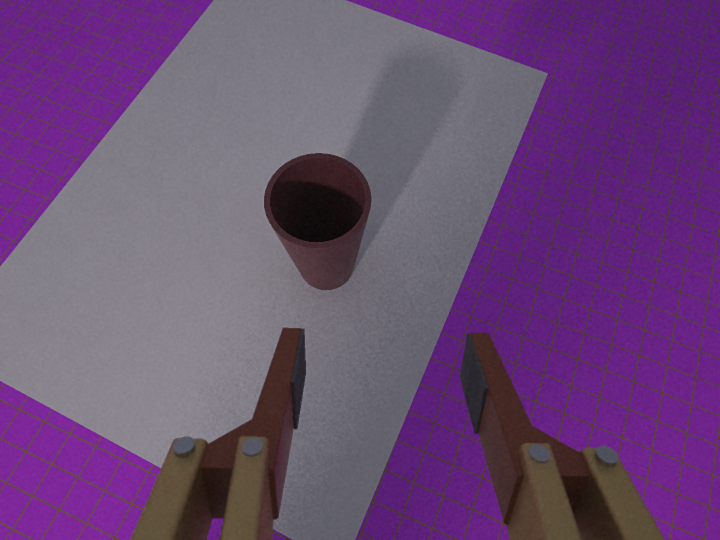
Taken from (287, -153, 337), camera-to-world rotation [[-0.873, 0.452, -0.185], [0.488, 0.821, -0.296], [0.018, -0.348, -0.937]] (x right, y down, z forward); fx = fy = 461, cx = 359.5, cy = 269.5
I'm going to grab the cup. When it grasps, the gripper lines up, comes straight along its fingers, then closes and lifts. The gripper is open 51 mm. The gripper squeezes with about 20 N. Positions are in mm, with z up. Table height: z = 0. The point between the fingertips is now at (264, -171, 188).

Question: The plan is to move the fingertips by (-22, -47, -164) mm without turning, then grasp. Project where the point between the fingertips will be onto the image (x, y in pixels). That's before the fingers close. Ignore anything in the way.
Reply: (361, 320)

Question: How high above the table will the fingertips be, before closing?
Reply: 24 mm

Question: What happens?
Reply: The fingers miss it, and close on air.
